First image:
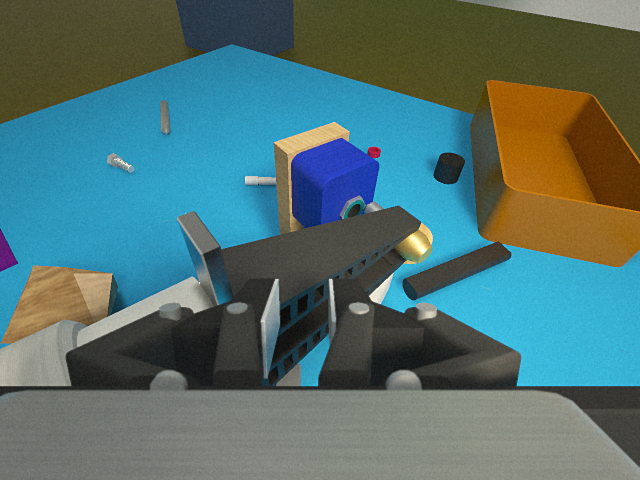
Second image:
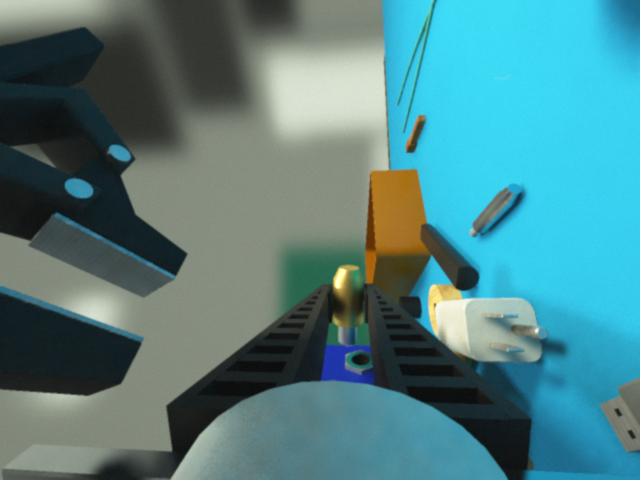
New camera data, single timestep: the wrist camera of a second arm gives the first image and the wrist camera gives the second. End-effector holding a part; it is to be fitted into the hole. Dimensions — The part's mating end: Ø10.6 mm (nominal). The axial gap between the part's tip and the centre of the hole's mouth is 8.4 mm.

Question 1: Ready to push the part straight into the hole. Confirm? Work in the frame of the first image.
No. Shift the part 8 mm toward the bottom of the picture and 3 mm away from the viewer. Then push it straight in.
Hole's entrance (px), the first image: (354, 211)
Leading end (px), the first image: (368, 207)
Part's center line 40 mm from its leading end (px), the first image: (417, 248)
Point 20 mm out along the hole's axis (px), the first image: (375, 229)
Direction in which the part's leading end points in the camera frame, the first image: [-0.60, -0.62, 0.50]
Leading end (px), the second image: (347, 342)
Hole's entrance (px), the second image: (360, 359)
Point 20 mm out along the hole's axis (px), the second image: (360, 327)
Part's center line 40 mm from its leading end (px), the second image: (348, 277)
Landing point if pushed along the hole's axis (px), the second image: (347, 356)
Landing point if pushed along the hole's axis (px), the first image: (359, 200)
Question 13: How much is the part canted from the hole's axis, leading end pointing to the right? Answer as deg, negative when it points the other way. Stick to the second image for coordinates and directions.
-3
